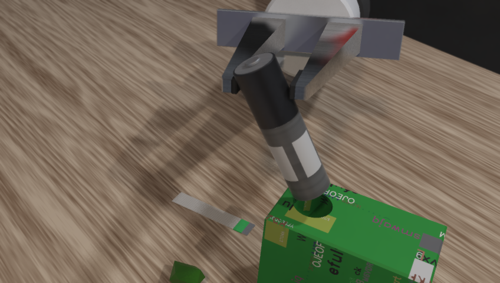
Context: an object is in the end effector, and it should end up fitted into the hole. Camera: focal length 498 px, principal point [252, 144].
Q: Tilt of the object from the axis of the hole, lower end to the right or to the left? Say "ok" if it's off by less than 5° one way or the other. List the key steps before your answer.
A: Lower end at [311, 188]
50 mm back along its center line: [268, 95]
If it were straight, that would be at [329, 91]
The difference has a component of 59.6 px to the left
At about 2.49 px/mm, that's 59.6 / 2.49 = 23.9 mm
Its back end leans asin(23.9 / 50) = 29° that way, so its lower end points to the right
So: Right
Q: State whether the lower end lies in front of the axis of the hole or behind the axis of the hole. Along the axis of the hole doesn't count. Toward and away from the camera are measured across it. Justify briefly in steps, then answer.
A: Lower end at [311, 188], hole at [312, 203]
Gap along the axis ≈ 11.9 mm
Pushed straight in, it lands at [307, 207]
Its miss has a component of 4.5 px toward the viewer
Scale that way ≈ 1.41 px/mm
Offset = 4.5 / 1.41 = 3.2 mm
So: In front
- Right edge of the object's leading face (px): [330, 184]
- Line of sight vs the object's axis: 56°
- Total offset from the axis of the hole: 3.8 mm
